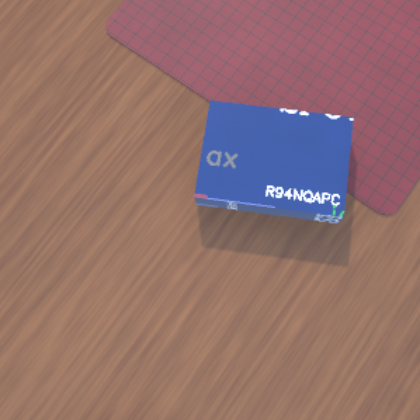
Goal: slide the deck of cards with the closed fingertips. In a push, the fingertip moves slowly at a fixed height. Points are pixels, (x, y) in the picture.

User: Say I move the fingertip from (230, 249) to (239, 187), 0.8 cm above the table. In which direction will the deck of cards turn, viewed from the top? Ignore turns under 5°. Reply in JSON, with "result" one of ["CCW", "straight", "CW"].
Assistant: {"result": "CW"}
